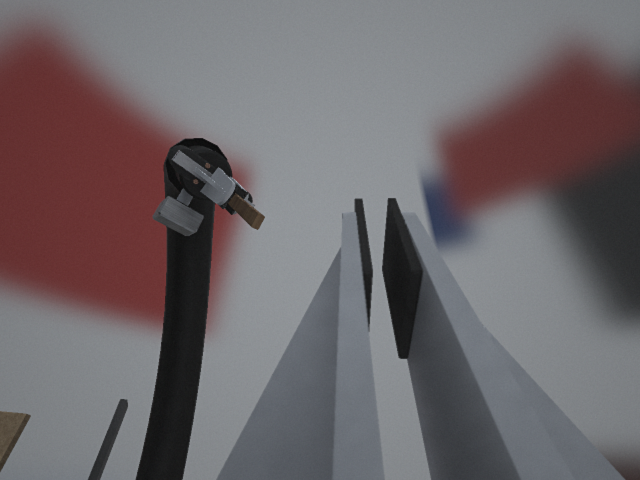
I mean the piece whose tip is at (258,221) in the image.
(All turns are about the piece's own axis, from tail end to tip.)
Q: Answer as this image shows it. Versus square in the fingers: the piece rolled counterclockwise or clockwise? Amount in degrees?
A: 9 deg counterclockwise

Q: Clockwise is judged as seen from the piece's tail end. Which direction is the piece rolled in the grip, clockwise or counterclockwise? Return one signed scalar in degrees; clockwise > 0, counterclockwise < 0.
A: 9

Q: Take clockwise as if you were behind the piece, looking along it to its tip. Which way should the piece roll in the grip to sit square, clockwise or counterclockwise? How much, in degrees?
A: 9 deg counterclockwise
